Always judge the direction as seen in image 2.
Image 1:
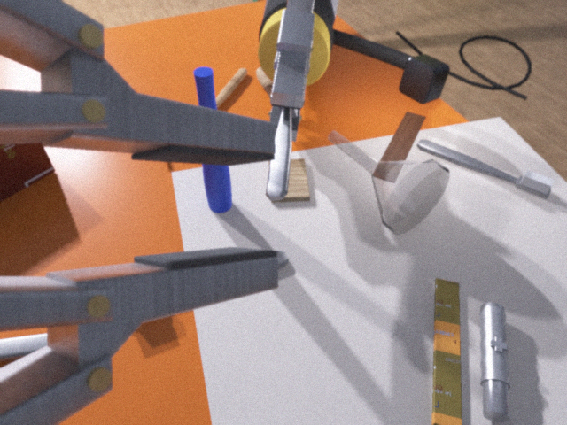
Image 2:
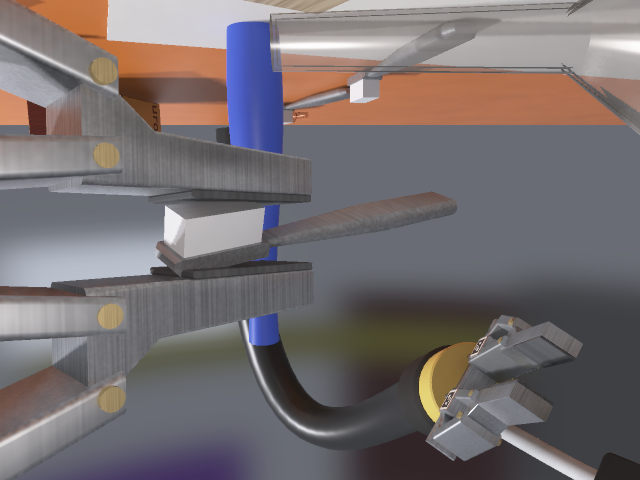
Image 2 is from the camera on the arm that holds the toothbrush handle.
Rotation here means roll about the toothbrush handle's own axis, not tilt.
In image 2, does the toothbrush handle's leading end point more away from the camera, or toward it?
away

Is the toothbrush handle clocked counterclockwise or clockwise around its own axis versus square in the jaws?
clockwise

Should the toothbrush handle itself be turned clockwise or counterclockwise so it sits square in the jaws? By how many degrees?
counterclockwise, 22.4°
